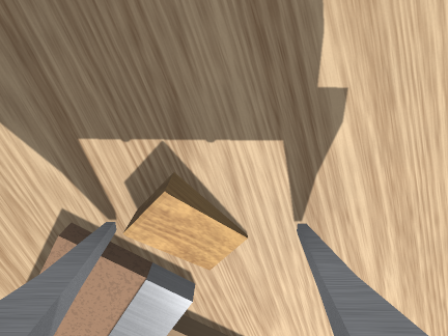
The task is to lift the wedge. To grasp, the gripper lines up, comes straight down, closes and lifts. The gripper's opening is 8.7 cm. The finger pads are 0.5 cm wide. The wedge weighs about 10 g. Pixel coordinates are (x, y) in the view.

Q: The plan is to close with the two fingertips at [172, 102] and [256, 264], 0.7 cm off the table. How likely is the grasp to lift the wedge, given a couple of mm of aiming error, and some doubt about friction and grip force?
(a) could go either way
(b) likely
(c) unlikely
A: c
